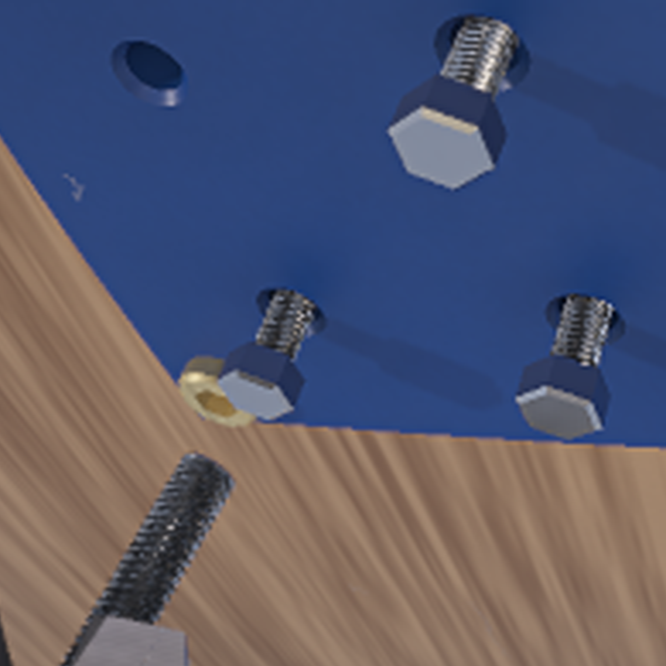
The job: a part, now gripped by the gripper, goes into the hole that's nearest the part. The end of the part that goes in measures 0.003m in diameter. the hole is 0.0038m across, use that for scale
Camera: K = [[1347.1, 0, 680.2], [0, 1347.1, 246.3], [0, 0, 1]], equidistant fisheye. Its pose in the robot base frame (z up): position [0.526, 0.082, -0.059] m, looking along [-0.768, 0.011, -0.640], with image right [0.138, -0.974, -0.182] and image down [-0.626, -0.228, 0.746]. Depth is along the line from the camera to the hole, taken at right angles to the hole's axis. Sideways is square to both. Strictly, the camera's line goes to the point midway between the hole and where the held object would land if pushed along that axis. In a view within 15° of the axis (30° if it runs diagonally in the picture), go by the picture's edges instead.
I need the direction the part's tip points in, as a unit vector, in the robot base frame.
[0.00, -0.13, -0.99]
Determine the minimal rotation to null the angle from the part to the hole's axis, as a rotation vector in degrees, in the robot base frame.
[8, 0, 0]
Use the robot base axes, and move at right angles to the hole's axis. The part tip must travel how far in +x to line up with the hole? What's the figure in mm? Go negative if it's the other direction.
2.5
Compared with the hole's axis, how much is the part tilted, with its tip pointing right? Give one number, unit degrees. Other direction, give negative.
7
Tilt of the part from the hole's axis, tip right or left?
right
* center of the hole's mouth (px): (149, 73)
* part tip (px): (209, 470)
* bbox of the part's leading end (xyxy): [182, 450, 237, 489]
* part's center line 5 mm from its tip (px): (159, 556)
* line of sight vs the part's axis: 69 deg
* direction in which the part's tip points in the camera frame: [0.31, -0.71, 0.63]
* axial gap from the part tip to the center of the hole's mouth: 21.3 mm
